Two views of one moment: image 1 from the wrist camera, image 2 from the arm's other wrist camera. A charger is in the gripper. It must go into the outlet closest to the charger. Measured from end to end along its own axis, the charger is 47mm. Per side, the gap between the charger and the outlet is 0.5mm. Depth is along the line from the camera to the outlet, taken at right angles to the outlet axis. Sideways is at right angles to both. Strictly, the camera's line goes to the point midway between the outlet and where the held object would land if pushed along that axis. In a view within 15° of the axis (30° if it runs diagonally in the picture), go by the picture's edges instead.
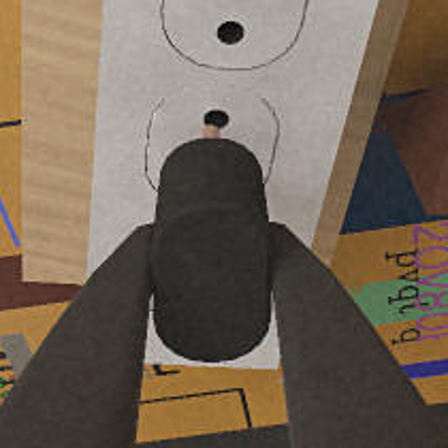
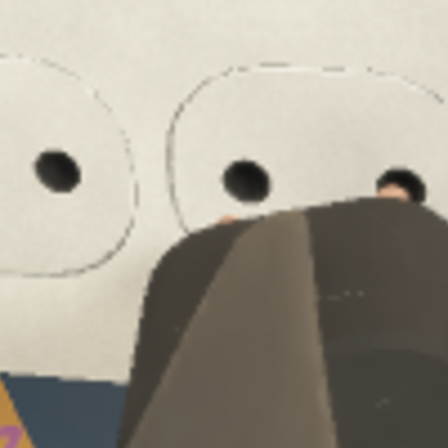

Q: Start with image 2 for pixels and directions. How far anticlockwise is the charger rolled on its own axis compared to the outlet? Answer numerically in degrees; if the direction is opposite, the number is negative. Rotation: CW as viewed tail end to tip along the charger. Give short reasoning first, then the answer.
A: Across its tip, its midline runs from (212, 233) to (409, 198)
Matched to the outlet, that would run from (210, 222) to (410, 209)
So it's rolled about 7° anticlockwise
Answer: +7
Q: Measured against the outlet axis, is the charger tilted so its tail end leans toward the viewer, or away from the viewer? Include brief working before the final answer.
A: Tip at (310, 215)
10 mm back along its center line: (311, 257)
If it were straight, that would be at (289, 261)
The difference has a component of 11.4 px toward the viewer
At about 7.53 px/mm, that's 11.4 / 7.53 = 1.5 mm
Its tail end leans asin(1.5 / 10) = 9° that way, so its tip points away from the viewer
Answer: Toward
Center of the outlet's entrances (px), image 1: (211, 150)
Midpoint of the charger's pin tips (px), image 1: (211, 169)
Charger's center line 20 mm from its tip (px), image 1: (211, 212)
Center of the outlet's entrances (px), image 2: (323, 186)
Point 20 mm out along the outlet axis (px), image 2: (280, 276)
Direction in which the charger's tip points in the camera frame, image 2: [-0.03, -0.34, 0.94]
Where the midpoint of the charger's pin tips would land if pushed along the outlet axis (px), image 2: (325, 185)
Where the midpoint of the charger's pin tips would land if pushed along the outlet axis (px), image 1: (210, 149)
